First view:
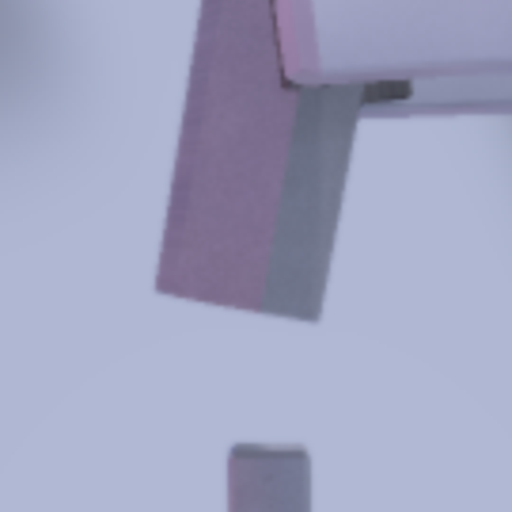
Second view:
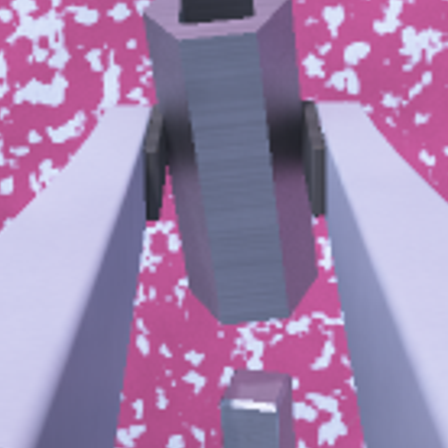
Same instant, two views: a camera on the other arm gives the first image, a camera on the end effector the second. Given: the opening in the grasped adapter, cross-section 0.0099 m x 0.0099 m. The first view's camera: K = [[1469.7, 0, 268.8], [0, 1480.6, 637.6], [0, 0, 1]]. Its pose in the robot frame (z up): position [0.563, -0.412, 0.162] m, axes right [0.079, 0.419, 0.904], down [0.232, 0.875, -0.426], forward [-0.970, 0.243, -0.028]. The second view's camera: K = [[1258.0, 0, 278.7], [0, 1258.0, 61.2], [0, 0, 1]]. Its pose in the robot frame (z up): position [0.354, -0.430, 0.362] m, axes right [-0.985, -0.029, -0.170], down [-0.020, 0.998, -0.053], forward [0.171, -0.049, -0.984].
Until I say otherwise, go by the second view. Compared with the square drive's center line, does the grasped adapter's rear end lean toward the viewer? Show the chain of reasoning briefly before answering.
If it were straight, the grasped adapter would be seen about 58° from end-on
It's seen about 48° from end-on
Its rear end leans 58 - 48 = 10° toward the viewer, so its leading end points away from the viewer
Answer: Yes
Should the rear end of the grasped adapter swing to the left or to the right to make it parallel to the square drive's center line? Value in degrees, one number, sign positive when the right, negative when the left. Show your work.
Leading end at x=253, y=284
30 mm back along its center line: x=232, y=124
If it were straight, that would be at x=242, y=105
The difference has a component of 11.3 px to the left
At about 6.98 px/mm, that's 11.3 / 6.98 = 1.6 mm
Its rear end leans asin(1.6 / 30) = 3° that way, so its leading end points to the right
Answer: +3
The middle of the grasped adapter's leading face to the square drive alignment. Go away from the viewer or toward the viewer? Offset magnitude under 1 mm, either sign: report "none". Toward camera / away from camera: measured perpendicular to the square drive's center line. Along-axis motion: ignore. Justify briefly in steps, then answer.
The second view: leading end at x=253, y=284, square drive at x=255, y=385
The first view: leading end at x=235, y=307, square drive at x=269, y=446
Let g be the gap along the axis, d the offset away from the second view's camera, and s the offset to the right in the second view
s ≈ 0.6 mm
In the second view it looks 15.2 mm out along the axis: 0.81 g + 0.59 d = 15.2
In the first view it looks -3.9 mm across the axis (right is positive): -0.96 d - 0.3 s = -3.9
Solving: g = 15.9 mm, d = 3.9 mm
Answer: Toward
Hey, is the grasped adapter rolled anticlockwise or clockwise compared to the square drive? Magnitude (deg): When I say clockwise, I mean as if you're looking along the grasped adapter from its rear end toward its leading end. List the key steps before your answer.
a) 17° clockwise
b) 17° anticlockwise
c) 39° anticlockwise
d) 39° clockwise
Across its leading end, its midline runs from x=193, y=290 to x=314, y=277
Matched to the square drive, that would run from x=195, y=278 to x=312, y=289
So it's rolled about 17° anticlockwise
Answer: b
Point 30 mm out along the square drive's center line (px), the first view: x=269, y=179
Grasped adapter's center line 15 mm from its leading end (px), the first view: x=259, y=172
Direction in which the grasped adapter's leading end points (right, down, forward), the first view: [-0.18, 0.96, 0.23]
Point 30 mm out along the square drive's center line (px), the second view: x=245, y=215
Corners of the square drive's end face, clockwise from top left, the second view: x=238, y=367, x=287, y=373, x=274, y=404, x=223, y=398
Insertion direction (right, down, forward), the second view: [0.05, 0.93, 0.37]
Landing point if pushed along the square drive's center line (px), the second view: x=258, y=370
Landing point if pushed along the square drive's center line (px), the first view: x=236, y=447
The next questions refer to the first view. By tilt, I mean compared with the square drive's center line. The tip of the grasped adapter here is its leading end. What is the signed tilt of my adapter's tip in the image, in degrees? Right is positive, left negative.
-11°
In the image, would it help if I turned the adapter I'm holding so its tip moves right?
Yes
